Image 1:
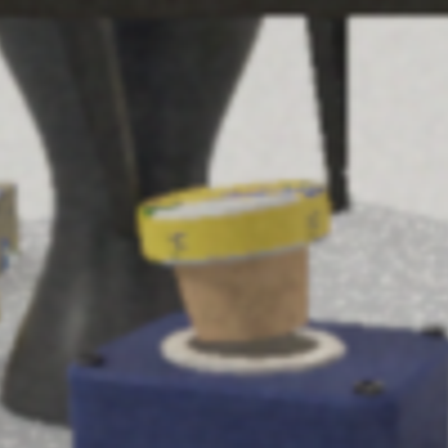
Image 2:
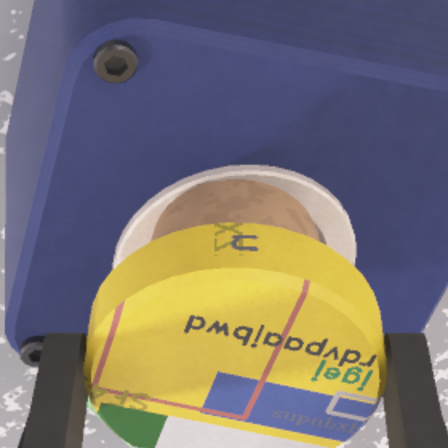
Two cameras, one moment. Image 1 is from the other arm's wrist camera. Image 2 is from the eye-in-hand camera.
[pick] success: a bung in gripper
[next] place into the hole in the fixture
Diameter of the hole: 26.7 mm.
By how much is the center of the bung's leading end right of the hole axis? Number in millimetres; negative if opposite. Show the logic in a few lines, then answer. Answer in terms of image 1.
Leading end at (252, 327), hole at (253, 343)
Gap along the axis ≈ 1.8 mm
Pushed straight in, it lands at (252, 336)
Its miss has a component of 0.6 px left
Scale that way ≈ 5.09 px/mm
Offset = 0.6 / 5.09 = 0.1 mm
=> -0.1
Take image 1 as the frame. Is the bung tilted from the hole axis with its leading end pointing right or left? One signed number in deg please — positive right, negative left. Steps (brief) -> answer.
Leading end at (252, 327)
20 mm back along its center line: (237, 226)
If it were straight, that would be at (252, 225)
The difference has a component of 15.3 px left
At about 5.18 px/mm, that's 15.3 / 5.18 = 3.0 mm
Its back end leans asin(3.0 / 20) = 9° that way, so its leading end points right
=> 9
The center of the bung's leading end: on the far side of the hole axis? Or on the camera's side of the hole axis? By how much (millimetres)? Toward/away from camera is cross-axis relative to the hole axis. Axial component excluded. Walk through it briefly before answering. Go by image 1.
Image 1: leading end at (252, 327), hole at (253, 343)
Image 2: leading end at (235, 244), hole at (236, 270)
Let g be the gap along the axis, d the offset away from image 1's camera, and s the offset to the right in image 1
s ≈ -0.1 mm
In image 1 it looks 3.3 mm out along the axis: 0.97 g + 0.22 d = 3.3
In image 2 it looks -3.5 mm out along the axis: 0.68 g - 0.73 d + 0.08 s = -3.5
Solving: g = 1.9 mm, d = 6.6 mm
=> 6.6 mm to the far side
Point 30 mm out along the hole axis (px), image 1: (252, 186)
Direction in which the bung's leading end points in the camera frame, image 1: [0.11, 0.93, 0.36]
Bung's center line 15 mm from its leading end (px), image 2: (235, 321)
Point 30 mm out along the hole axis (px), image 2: (273, 432)
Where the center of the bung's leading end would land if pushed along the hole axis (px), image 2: (233, 236)
